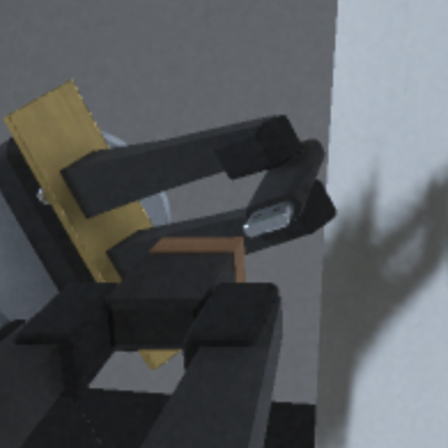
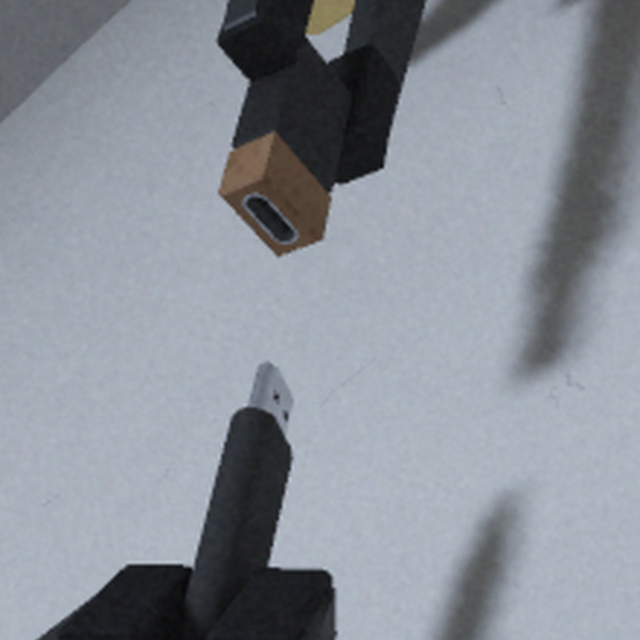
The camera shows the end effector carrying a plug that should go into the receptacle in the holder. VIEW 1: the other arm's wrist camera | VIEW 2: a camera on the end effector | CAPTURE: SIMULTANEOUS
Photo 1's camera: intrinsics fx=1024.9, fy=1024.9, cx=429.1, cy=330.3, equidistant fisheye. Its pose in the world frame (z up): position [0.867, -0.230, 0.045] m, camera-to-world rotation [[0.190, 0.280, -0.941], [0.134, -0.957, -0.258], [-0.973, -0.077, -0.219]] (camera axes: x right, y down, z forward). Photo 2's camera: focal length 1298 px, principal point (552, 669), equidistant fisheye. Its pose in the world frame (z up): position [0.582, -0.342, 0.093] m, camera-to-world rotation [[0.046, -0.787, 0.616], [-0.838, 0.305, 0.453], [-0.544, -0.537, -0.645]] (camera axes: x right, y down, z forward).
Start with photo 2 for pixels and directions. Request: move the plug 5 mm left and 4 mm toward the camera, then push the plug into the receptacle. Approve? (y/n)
No. Swing the plug's tail end 3° right and 4° toward the camera, pivoting on its leading end. Turn it 19° counterclockwise, as seen from its tail end. Then make that move, and slide it straight in.

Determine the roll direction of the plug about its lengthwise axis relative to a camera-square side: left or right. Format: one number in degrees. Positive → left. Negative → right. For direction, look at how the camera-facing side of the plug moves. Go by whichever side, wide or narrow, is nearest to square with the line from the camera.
25

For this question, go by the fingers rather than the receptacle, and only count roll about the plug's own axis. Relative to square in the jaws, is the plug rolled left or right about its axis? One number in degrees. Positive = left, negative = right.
7

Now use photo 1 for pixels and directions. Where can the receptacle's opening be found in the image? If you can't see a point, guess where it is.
(204, 258)

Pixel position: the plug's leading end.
(266, 225)

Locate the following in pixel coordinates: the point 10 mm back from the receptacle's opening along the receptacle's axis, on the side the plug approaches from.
(217, 240)

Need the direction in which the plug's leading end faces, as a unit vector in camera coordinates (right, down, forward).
[-0.02, 0.43, -0.90]

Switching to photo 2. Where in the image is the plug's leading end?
(276, 382)

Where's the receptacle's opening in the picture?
(270, 219)

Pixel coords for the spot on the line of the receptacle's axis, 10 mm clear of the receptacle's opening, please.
(257, 278)

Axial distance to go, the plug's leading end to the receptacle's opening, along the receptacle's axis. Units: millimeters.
21 mm

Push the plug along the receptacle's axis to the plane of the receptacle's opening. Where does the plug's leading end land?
(302, 248)

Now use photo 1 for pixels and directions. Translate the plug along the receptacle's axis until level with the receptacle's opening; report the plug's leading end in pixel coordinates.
(244, 261)

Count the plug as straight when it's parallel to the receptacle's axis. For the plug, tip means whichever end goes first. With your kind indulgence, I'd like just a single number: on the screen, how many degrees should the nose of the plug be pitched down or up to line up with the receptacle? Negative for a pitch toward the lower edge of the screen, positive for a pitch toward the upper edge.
+5°

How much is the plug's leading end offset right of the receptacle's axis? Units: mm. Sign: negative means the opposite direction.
6

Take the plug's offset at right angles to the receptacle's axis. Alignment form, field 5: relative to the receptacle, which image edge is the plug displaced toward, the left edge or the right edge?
Right edge
